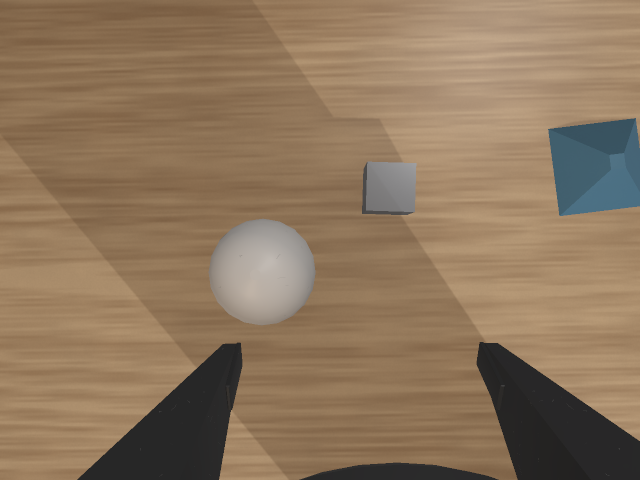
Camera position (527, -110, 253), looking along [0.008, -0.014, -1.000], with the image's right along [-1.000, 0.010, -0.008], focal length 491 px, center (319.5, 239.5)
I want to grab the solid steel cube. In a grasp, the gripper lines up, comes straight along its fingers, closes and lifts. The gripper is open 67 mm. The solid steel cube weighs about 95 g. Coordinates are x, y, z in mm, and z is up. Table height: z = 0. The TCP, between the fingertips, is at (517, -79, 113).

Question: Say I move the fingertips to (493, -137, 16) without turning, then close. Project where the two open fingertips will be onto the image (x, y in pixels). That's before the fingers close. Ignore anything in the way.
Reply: (324, 189) and (463, 188)

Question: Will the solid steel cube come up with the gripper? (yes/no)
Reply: yes

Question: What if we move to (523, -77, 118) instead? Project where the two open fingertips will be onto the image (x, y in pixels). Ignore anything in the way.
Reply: (218, 365) and (462, 365)

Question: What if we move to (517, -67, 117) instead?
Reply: (239, 402) and (482, 401)

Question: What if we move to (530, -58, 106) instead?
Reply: (205, 420) and (430, 420)

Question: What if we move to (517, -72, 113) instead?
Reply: (242, 378) and (477, 377)
